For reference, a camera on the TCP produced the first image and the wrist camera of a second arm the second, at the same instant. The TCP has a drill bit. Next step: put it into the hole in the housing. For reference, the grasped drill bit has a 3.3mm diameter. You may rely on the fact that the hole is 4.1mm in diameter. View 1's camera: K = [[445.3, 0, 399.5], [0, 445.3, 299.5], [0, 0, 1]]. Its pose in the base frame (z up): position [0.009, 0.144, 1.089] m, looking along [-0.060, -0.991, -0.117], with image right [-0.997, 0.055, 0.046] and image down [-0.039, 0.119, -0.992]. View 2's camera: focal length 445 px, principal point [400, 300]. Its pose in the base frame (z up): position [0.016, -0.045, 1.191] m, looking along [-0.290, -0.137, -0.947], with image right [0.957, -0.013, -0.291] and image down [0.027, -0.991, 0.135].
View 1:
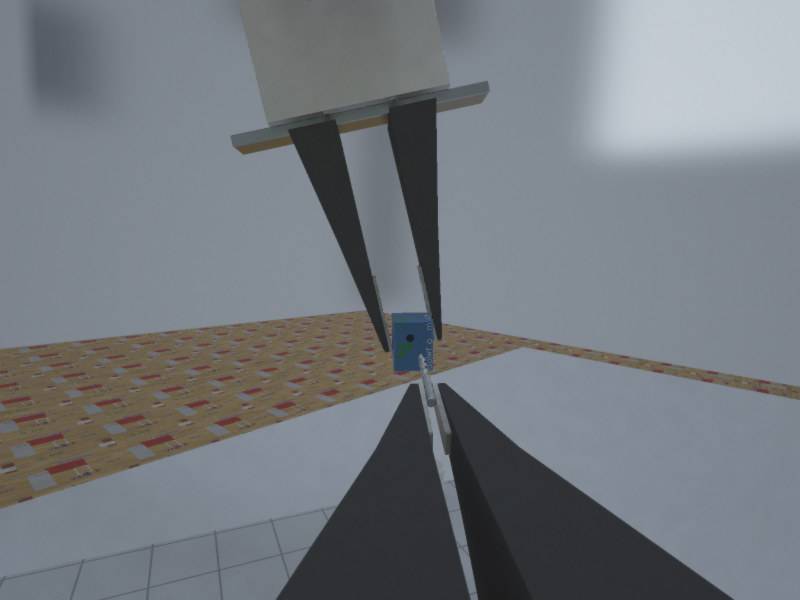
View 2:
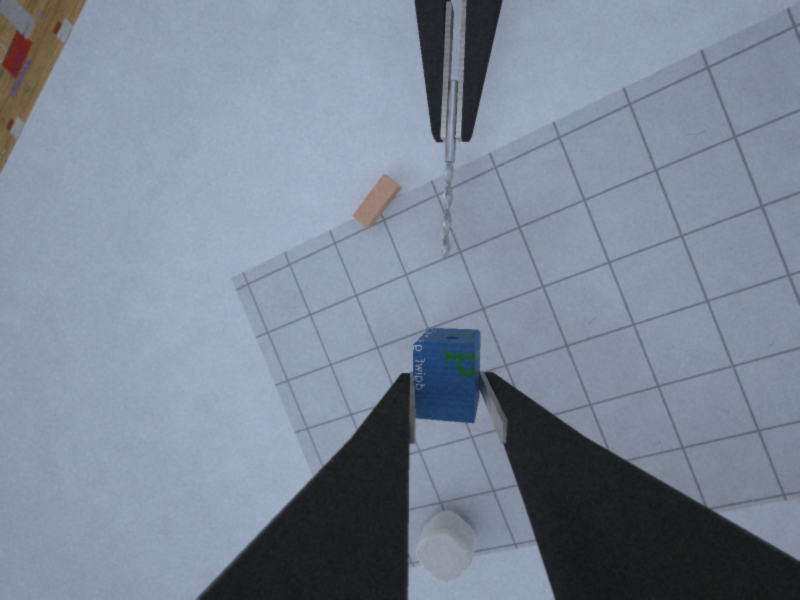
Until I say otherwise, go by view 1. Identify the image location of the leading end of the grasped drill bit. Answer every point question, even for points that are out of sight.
[421, 357]
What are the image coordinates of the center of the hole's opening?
[410, 338]
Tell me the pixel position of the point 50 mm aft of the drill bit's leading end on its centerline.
[429, 395]
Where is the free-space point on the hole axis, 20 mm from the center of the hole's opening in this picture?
[413, 347]
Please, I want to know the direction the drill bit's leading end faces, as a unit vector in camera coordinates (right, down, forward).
[-0.01, -0.13, 0.99]
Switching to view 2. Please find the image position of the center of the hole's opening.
[452, 337]
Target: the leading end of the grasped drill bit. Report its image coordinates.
[445, 257]
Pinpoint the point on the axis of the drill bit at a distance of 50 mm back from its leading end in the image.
[452, 103]
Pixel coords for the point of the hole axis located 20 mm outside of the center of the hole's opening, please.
[452, 279]
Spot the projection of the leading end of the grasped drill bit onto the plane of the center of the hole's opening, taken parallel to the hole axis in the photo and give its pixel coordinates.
[445, 335]
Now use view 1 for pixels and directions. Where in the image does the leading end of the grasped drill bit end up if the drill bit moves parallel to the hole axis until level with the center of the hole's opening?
[416, 343]
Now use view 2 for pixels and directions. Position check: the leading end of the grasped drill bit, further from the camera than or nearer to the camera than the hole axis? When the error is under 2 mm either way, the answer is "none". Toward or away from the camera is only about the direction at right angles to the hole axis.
Further
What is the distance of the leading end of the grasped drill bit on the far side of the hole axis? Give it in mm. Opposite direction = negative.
3
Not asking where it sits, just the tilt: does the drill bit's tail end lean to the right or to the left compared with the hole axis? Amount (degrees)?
Right, 3°
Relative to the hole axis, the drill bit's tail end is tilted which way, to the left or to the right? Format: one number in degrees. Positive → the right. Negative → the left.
3
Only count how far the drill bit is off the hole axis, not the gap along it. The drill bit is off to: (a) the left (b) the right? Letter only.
a
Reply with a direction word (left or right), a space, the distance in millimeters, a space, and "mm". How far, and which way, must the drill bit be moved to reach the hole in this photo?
right 3 mm
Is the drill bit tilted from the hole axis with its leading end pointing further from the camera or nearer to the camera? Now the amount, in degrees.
0°
